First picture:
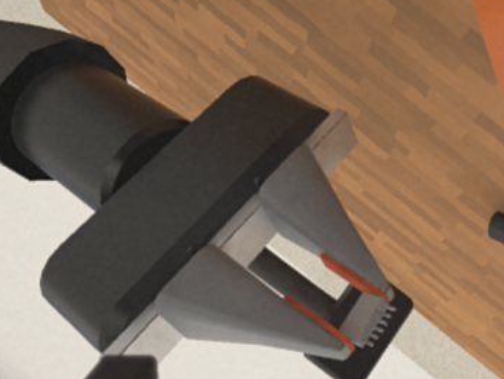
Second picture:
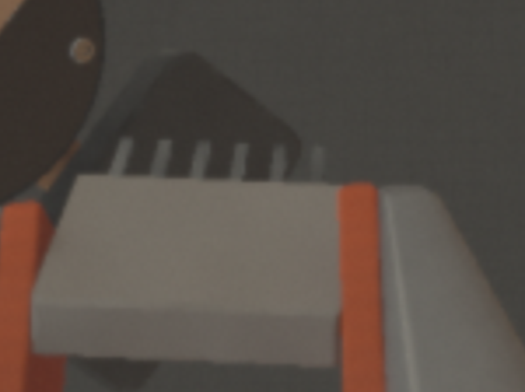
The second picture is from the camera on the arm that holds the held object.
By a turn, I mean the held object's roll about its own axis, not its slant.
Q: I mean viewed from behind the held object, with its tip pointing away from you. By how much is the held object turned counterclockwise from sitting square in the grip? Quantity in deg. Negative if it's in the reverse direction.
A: -6

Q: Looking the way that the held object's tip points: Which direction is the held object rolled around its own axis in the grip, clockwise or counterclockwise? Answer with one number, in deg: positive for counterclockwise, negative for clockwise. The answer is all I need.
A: -6

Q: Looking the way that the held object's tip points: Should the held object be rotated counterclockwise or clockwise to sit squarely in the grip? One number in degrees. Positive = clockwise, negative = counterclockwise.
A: -6
